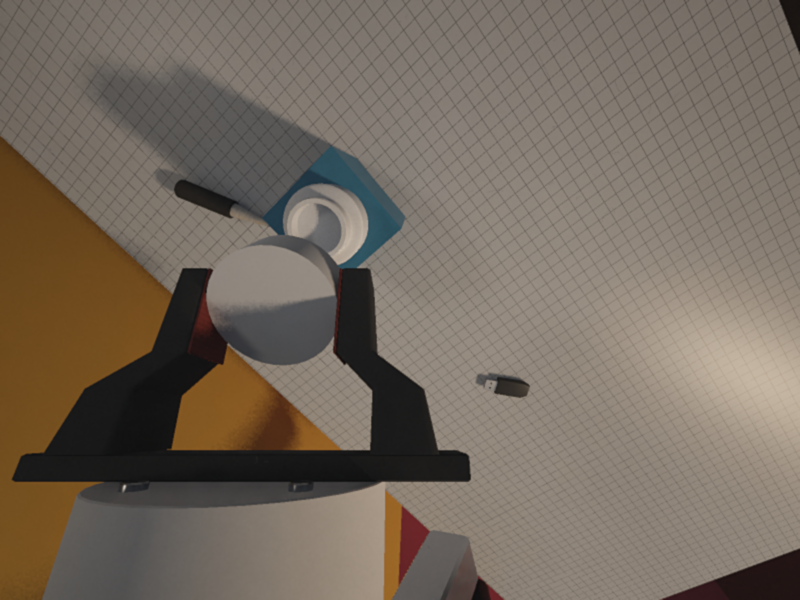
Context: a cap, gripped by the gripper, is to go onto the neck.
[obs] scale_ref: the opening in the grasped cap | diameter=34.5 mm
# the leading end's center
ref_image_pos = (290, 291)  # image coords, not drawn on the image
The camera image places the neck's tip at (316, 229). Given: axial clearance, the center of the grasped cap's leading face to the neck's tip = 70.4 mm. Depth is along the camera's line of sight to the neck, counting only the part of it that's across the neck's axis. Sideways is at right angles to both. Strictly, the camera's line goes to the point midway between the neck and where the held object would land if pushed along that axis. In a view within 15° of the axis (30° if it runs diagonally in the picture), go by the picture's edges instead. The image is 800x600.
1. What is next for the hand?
Tilt the cap's back end 3° toward the top of the picture, pivoting on its leading end. Shift the cap 1.57 cm toward the top of the picture and 0.36 cm to the far side. Then guide it straight on.

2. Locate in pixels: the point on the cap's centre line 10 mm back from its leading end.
(280, 302)

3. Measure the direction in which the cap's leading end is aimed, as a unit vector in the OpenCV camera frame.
[0.00, -0.37, 0.93]

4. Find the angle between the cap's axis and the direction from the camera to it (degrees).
28

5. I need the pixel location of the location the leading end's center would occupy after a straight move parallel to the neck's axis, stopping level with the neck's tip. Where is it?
(338, 251)
